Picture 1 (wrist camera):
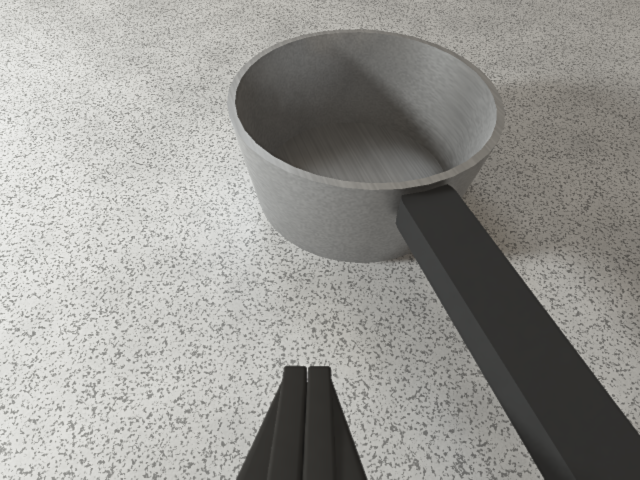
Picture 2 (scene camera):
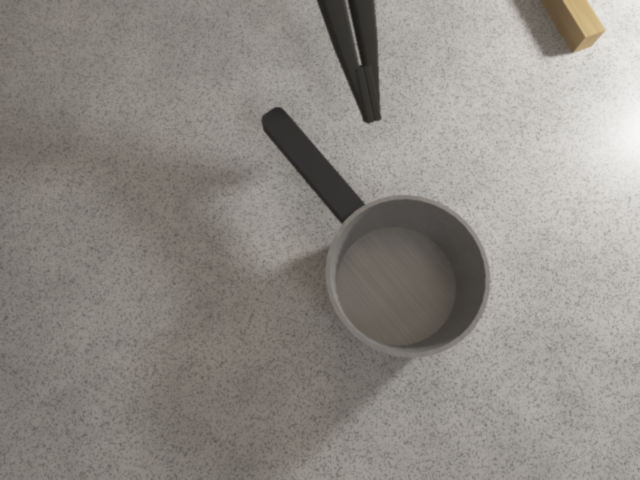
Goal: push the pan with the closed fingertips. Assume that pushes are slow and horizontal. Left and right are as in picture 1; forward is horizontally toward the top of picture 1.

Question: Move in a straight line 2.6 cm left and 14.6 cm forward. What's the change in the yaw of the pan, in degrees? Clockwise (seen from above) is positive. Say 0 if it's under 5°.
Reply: 37

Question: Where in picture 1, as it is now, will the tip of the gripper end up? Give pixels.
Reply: (260, 89)

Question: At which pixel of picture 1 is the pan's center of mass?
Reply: (363, 162)

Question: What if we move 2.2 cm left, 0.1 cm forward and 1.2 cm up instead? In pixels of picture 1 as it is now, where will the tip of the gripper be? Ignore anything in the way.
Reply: (222, 367)

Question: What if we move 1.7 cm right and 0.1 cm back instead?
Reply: (368, 391)

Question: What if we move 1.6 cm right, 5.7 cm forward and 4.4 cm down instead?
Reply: (347, 291)

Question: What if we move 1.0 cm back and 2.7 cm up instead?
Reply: (305, 394)

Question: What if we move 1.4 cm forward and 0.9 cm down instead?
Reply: (308, 352)

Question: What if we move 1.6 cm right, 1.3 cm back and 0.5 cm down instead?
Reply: (366, 441)
